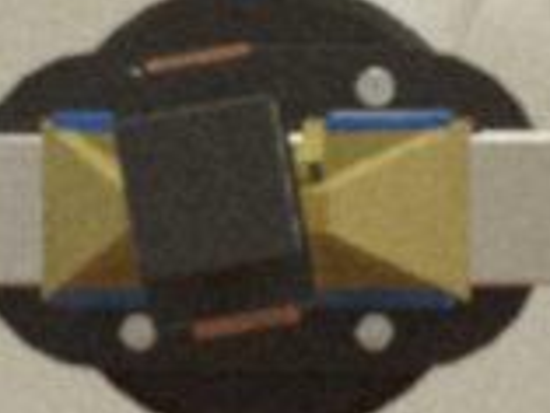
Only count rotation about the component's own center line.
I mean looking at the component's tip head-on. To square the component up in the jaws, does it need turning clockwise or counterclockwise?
clockwise
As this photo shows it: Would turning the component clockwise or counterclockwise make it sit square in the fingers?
clockwise
